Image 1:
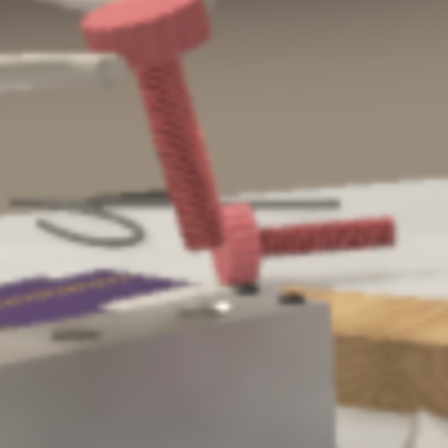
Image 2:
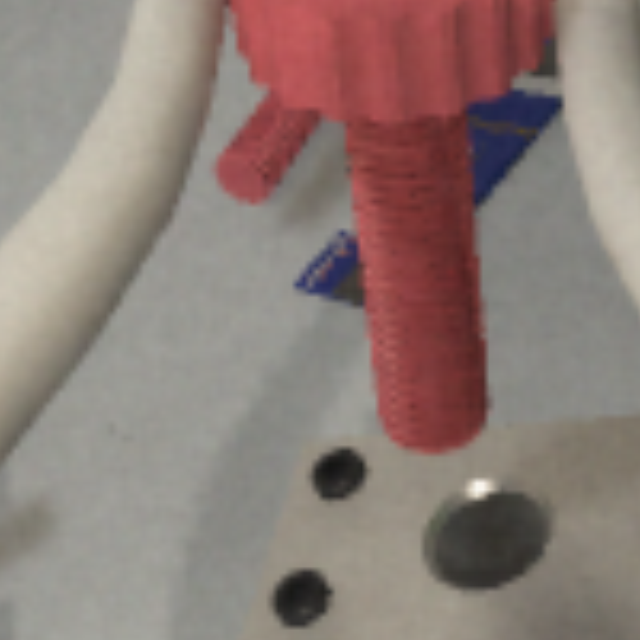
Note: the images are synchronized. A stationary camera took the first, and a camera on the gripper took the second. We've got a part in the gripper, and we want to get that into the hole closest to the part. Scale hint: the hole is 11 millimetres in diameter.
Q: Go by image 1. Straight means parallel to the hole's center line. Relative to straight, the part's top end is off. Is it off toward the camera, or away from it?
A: toward
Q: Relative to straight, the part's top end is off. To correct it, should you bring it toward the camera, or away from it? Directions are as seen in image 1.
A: away
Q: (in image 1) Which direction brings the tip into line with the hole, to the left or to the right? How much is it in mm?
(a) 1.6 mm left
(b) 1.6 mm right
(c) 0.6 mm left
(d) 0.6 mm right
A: a
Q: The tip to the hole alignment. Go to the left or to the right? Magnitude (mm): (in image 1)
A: Left, 1.6 mm
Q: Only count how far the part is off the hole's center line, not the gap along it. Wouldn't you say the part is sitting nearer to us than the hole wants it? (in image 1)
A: Yes
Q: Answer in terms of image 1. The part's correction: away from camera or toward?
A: Away from the camera.
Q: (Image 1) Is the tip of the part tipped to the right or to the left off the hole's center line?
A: Right
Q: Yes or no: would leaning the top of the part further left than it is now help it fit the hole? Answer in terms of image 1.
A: no
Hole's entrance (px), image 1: [202, 309]
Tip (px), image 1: [207, 242]
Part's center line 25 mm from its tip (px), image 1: [175, 129]
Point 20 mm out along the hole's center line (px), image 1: [197, 213]
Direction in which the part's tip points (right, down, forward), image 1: [0.32, 0.91, 0.26]
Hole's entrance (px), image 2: [488, 532]
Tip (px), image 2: [434, 414]
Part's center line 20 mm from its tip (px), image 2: [418, 247]
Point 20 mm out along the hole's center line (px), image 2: [415, 381]
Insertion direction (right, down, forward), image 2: [0.34, 0.80, 0.49]
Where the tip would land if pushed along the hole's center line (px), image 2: [484, 517]
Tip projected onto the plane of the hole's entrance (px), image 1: [210, 310]
